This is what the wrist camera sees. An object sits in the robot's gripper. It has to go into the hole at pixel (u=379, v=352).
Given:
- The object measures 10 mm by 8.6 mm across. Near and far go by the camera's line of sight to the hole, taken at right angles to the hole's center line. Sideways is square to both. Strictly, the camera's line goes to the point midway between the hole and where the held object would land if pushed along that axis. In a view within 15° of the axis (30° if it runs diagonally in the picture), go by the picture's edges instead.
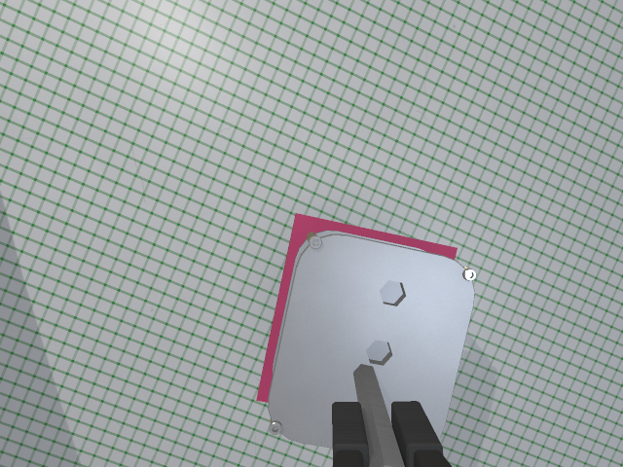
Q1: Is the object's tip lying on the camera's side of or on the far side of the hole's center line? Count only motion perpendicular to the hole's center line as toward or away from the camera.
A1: Far side

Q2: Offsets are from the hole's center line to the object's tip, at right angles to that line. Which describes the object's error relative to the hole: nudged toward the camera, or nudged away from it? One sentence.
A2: It's nudged away from the camera.

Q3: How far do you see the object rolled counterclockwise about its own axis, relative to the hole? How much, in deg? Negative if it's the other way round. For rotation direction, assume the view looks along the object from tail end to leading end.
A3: 1

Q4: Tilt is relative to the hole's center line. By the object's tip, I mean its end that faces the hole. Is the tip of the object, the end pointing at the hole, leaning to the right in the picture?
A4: Yes

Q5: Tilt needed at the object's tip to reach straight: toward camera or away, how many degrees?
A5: Toward, 5°

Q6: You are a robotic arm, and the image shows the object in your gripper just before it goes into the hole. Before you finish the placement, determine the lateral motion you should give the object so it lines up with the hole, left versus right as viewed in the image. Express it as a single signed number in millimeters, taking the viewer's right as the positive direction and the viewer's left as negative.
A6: +9.6 mm

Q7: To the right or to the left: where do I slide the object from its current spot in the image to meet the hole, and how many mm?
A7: To the right, 9.6 mm
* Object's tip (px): [364, 375]
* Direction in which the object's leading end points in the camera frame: [0.04, -0.02, 1.00]
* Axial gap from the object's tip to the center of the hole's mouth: 0.7 mm
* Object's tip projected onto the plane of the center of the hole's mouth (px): [364, 374]
